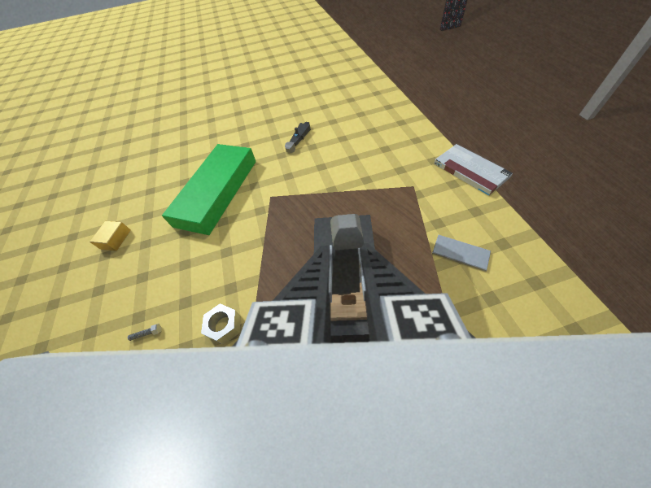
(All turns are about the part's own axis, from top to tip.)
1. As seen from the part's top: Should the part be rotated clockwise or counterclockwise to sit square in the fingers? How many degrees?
4 degrees clockwise
